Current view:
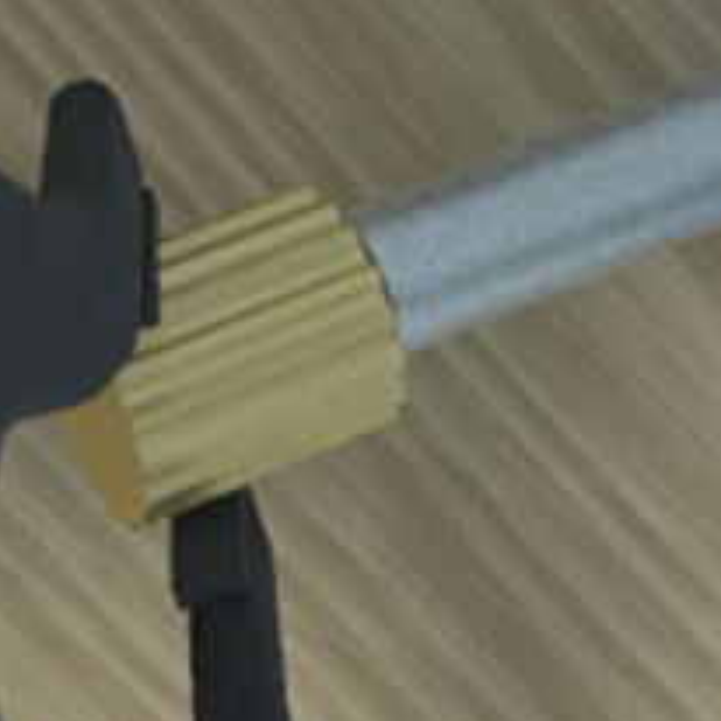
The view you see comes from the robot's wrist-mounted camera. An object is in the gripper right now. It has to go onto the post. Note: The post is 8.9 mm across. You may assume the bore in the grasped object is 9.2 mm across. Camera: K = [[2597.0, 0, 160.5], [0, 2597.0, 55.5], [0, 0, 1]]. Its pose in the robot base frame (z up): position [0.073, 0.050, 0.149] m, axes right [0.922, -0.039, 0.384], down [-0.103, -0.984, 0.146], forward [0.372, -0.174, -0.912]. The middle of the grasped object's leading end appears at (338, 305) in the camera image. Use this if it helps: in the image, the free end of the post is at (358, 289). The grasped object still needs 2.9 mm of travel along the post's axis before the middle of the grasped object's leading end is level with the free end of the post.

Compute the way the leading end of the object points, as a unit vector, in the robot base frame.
[0.98, 0.22, -0.02]

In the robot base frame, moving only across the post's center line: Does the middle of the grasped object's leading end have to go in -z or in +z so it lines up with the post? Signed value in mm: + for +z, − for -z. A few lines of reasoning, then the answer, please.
Move down in the image ≈ -0.4 mm, along [0.20, -0.90, 0.38]
Move away from the camera ≈ 3.7 mm, along [0.08, -0.37, -0.93]
z: -0.4 × 0.38 + 3.7 × -0.93 = -3.6 mm
So: -3.6

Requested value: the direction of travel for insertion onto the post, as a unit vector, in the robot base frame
[0.98, 0.22, 0.00]

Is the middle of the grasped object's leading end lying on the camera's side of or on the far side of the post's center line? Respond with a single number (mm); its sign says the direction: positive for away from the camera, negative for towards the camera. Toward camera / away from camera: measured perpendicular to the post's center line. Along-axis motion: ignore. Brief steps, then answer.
Leading end at (338, 305), post at (358, 289)
Gap along the axis ≈ 2.9 mm
Pushed straight on, it lands at (383, 287)
Its miss has a component of 23.7 px towards the camera
Scale that way ≈ 6.47 px/mm
Offset = 23.7 / 6.47 = 3.7 mm
So: -3.7

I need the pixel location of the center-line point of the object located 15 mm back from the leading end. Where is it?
(98, 403)

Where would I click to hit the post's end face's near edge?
(385, 279)

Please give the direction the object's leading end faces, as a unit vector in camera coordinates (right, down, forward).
[0.88, -0.32, 0.34]

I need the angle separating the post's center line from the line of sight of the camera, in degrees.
69°

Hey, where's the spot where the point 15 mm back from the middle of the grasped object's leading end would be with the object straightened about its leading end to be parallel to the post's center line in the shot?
(96, 402)
